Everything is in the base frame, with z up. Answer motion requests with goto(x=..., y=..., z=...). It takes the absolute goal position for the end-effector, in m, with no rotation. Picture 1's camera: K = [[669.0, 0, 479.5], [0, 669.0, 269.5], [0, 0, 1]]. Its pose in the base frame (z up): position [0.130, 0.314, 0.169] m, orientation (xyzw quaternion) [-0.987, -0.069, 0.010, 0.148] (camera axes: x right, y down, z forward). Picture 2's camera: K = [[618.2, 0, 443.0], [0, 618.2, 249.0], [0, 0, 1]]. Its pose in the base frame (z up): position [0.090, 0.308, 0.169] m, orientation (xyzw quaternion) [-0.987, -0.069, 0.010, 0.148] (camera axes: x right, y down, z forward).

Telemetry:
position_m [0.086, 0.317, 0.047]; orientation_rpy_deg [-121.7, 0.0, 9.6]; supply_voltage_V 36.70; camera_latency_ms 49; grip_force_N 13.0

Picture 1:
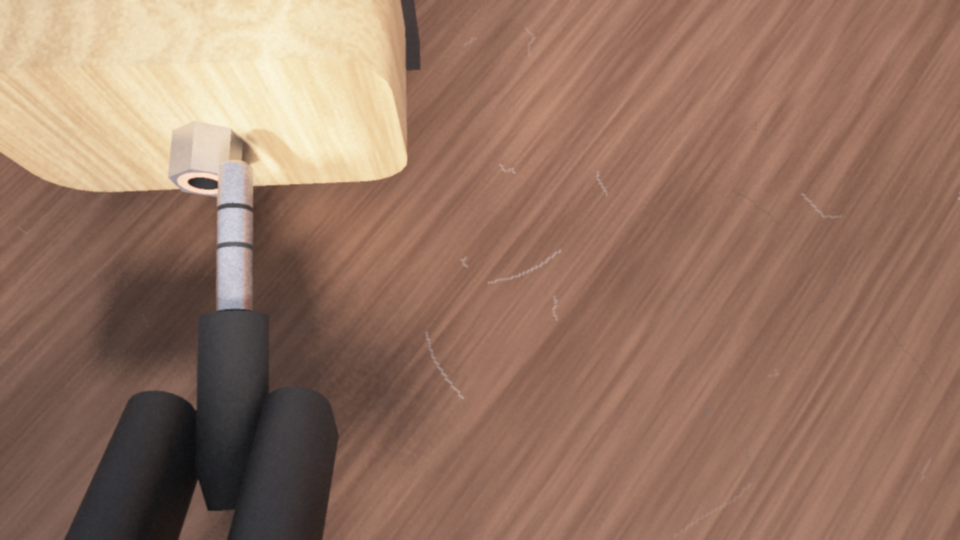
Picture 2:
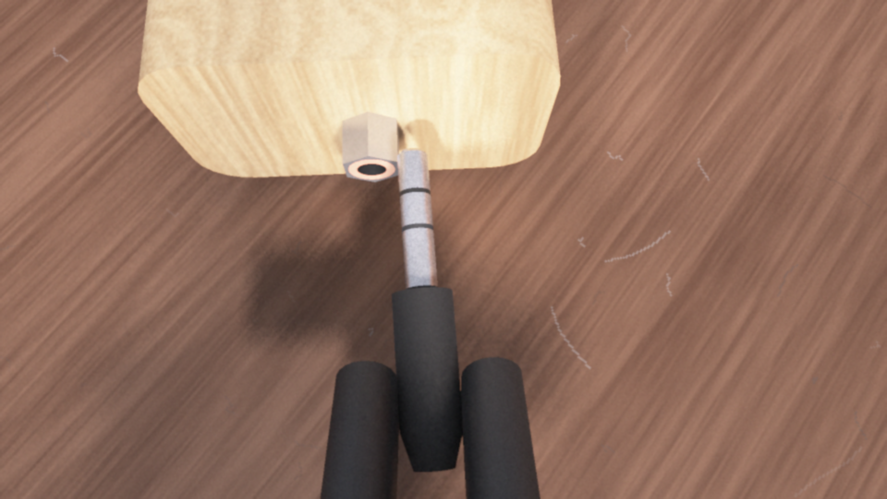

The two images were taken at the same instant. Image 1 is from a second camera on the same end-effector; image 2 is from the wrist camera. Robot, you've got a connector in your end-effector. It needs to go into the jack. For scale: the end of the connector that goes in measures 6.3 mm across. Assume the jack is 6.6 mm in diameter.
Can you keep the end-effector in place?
goto(x=0.086, y=0.317, z=0.047)

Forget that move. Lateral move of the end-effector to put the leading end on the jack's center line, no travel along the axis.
goto(x=0.077, y=0.315, z=0.038)
